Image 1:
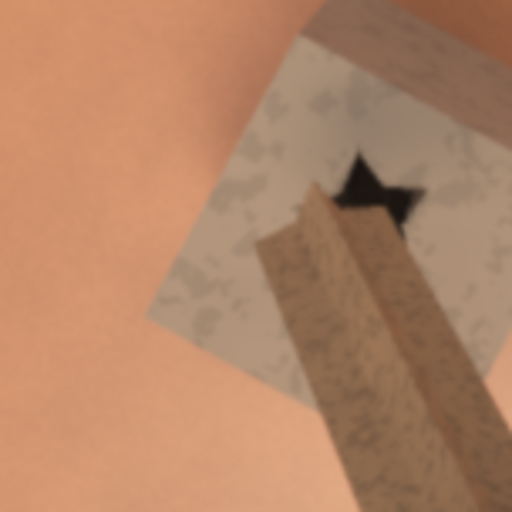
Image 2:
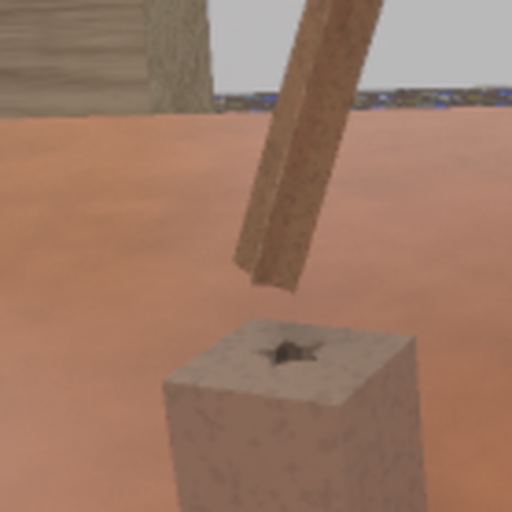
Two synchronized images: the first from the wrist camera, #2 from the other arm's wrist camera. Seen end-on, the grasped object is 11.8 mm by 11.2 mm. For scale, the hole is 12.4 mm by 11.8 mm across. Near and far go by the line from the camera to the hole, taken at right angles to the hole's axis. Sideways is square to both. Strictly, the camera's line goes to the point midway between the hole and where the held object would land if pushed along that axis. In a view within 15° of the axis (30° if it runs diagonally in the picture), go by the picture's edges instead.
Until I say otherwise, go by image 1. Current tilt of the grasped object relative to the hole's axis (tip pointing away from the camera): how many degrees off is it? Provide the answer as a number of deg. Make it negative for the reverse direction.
-1
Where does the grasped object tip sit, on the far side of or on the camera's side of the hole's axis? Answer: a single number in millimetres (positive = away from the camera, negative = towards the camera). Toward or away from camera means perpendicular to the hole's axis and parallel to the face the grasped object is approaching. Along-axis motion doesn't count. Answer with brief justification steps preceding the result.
Image 1: tip at (321,242), hole at (365,221)
Image 2: tip at (268,276), hole at (290,351)
Let g be the gap along the axis, d the offset away from image 1's camera, and s the offset to the right in image 1
s ≈ -2.9 mm
In image 1 it looks 3.0 mm out along the axis: 0.26 g + 0.96 d + 0.03 s = 3.0
In image 2 it looks 12.3 mm out along the axis: 0.93 g - 0.33 d - 0.16 s = 12.3
Solving: g = 12.7 mm, d = -0.2 mm
Answer: -0.2
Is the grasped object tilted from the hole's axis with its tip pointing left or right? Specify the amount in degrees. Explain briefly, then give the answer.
Tip at (321,242)
30 mm back along its center line: (399,408)
If it were straight, that would be at (267,352)
The difference has a component of 144.3 px right
At about 13.44 px/mm, that's 144.3 / 13.44 = 10.7 mm
Its rear end leans asin(10.7 / 30) = 21° that way, so its tip points left
Answer: Left, 21°
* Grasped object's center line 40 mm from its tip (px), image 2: (334,46)
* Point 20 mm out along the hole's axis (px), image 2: (280,233)
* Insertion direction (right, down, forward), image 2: [0.02, 0.97, 0.23]
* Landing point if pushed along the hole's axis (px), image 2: (275,349)
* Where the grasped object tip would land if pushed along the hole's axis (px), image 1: (338,206)
